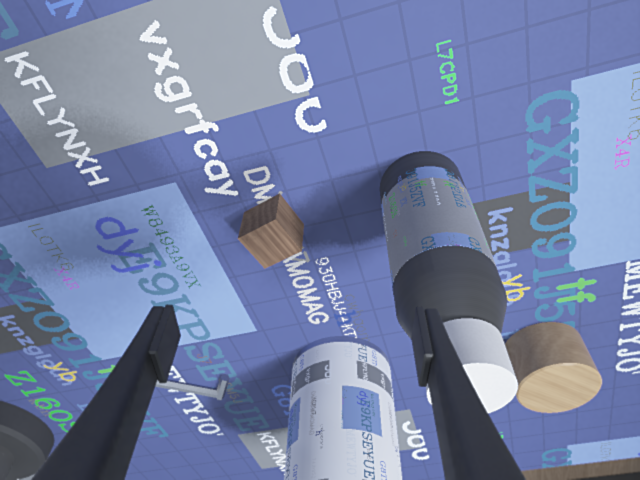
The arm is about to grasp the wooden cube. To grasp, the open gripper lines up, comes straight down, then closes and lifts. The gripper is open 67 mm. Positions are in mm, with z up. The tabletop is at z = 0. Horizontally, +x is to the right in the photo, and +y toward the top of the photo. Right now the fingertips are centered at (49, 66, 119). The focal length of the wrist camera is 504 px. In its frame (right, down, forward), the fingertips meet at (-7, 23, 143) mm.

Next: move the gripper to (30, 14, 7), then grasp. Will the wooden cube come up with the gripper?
Yes.

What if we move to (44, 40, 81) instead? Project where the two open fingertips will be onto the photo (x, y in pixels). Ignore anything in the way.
(201, 290) and (379, 292)

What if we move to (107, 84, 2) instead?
(365, 97) and (517, 97)

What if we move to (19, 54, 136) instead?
(60, 394) and (305, 397)

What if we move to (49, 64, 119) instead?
(178, 324) and (412, 326)

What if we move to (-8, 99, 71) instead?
(19, 134) and (227, 134)

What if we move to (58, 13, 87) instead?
(242, 351) and (410, 352)

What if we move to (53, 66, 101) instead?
(205, 278) and (420, 280)

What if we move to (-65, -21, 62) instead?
(5, 352) and (142, 354)
